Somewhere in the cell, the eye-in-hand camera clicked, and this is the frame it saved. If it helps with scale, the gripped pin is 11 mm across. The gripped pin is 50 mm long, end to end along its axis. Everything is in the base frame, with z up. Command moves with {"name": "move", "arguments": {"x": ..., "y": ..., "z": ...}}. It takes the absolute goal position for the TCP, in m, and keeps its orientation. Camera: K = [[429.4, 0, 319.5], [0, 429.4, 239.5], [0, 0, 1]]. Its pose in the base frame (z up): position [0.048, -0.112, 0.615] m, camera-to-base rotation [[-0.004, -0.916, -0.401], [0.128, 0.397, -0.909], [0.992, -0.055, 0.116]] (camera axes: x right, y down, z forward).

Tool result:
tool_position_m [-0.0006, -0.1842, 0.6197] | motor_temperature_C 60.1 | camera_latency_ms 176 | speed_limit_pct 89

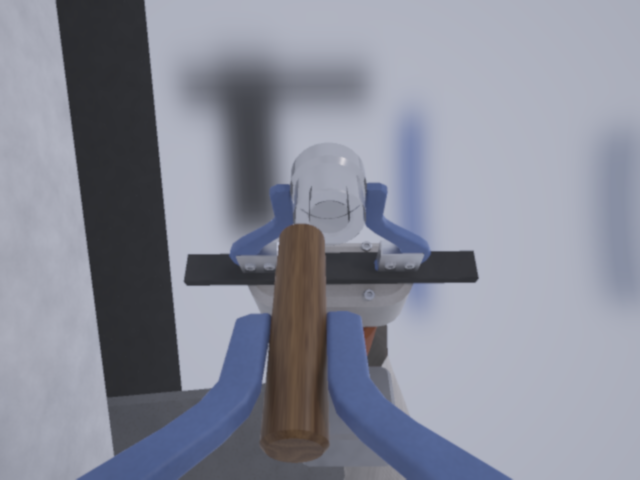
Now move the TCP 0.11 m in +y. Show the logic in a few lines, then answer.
Now at [-0.0006, -0.1842, 0.6197]
Move by [0.0000, 0.1100, 0.0000]
x: -0.0006 + 0.0000 = -0.0006
y: -0.1842 + 0.1100 = -0.0742
z: 0.6197 + 0.0000 = 0.6197
=> {"name": "move", "arguments": {"x": -0.0006, "y": -0.0742, "z": 0.6197}}

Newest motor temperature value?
60.1 C
